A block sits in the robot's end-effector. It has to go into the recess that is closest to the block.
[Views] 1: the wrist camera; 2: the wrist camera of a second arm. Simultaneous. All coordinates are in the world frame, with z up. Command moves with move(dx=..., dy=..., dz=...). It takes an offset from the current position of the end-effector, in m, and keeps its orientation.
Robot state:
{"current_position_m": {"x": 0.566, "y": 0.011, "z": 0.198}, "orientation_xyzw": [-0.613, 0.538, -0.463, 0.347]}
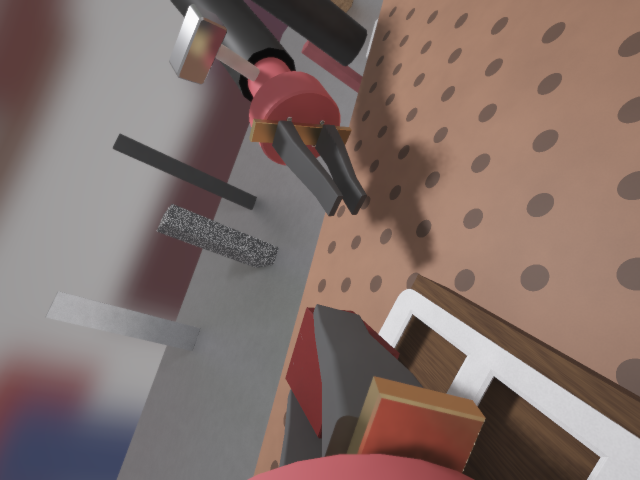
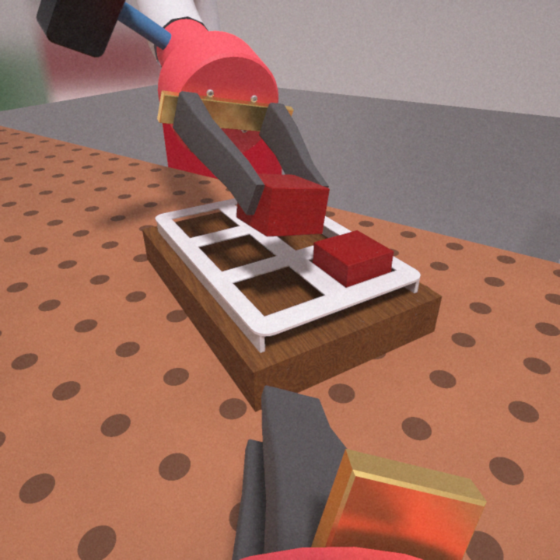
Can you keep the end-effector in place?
move(dx=0.000, dy=0.000, dz=0.000)
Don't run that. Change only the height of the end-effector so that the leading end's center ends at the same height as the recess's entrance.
move(dx=0.000, dy=0.000, dz=-0.040)
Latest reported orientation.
[-0.613, 0.538, -0.463, 0.347]
